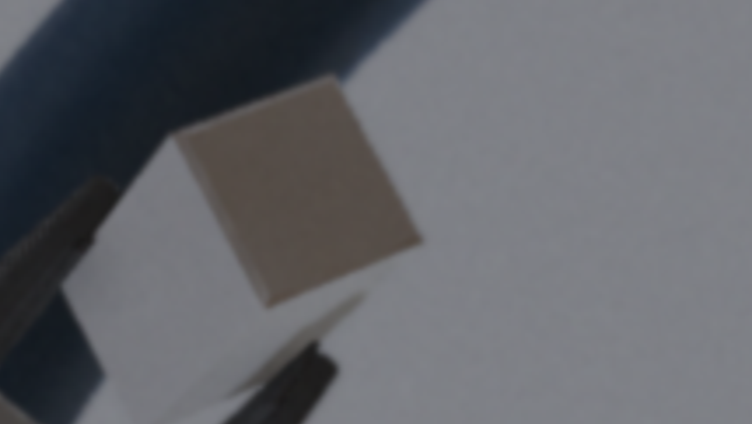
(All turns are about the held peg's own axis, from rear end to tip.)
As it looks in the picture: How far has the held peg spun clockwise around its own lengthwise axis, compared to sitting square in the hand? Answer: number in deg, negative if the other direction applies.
27

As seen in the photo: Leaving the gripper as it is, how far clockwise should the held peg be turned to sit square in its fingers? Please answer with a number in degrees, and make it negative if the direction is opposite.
-27

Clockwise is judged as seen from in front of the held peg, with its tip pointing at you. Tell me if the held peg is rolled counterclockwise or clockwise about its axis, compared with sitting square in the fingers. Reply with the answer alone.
Clockwise

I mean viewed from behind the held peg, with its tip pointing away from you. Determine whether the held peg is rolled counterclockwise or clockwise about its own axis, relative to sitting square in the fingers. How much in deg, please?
Counterclockwise, 27°
